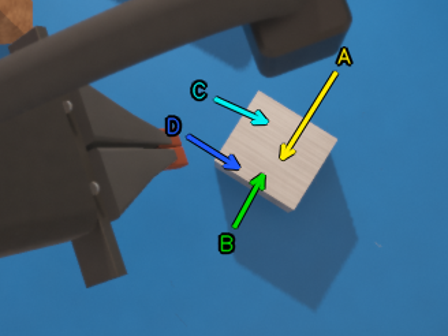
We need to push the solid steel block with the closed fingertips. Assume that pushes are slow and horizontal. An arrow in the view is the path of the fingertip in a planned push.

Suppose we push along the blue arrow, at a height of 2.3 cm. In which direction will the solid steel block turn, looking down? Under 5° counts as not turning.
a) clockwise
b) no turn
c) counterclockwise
c
